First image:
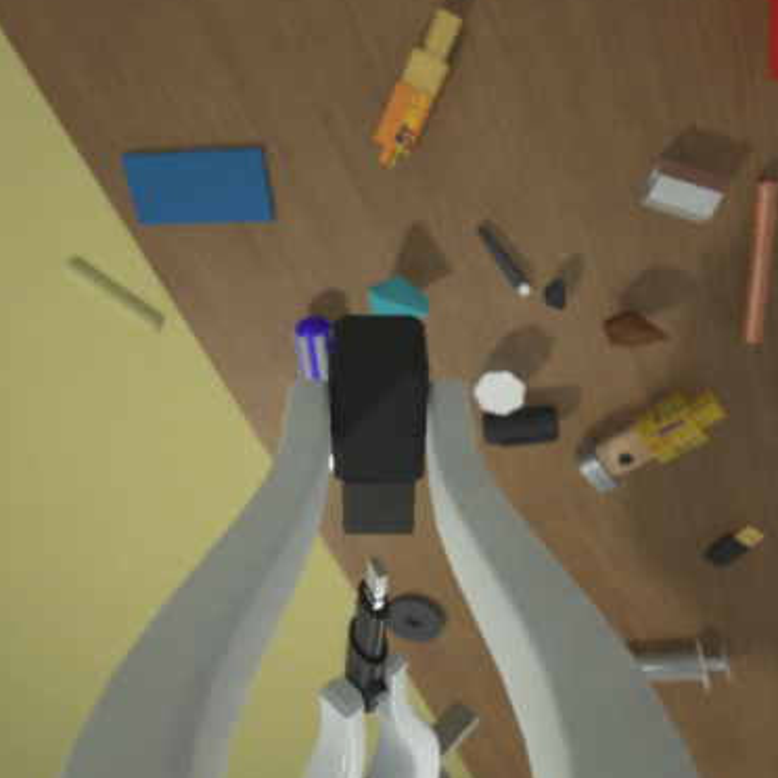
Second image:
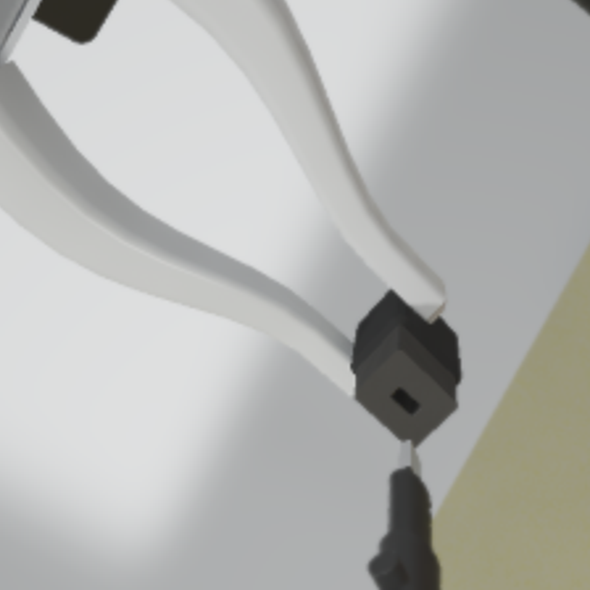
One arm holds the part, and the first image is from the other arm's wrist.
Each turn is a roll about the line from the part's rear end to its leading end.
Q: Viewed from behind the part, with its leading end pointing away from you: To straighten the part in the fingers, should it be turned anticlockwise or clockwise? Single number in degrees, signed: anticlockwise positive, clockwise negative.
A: -22
